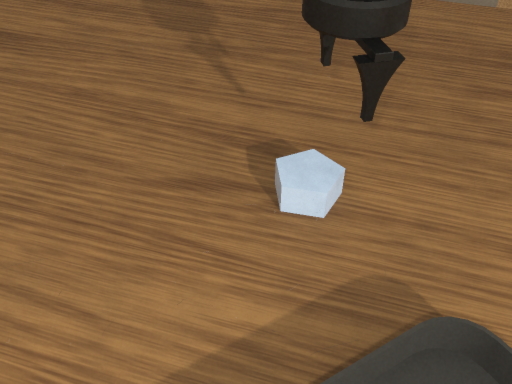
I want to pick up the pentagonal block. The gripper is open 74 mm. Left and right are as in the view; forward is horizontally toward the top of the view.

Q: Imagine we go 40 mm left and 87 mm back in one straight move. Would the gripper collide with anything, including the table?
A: No
